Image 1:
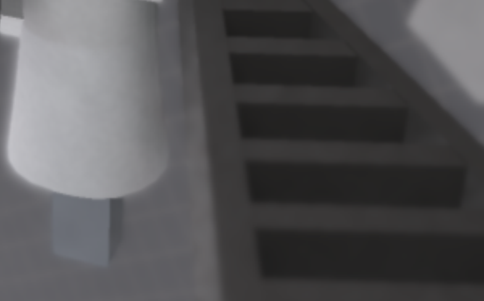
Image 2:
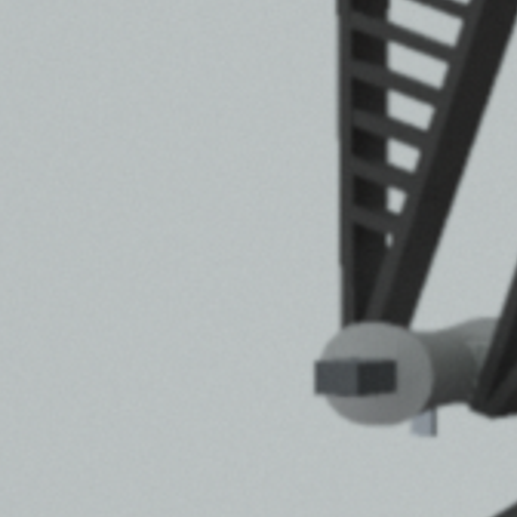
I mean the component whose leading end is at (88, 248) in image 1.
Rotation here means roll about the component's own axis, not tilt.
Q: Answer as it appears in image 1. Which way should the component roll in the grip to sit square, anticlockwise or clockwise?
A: anticlockwise
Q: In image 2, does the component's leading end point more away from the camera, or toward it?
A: toward
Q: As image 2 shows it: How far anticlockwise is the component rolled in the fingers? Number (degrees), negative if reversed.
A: 19
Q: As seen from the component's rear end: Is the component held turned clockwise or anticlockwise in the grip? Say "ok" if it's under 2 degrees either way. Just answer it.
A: clockwise
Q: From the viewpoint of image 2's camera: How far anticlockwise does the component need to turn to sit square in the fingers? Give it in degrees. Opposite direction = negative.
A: -19
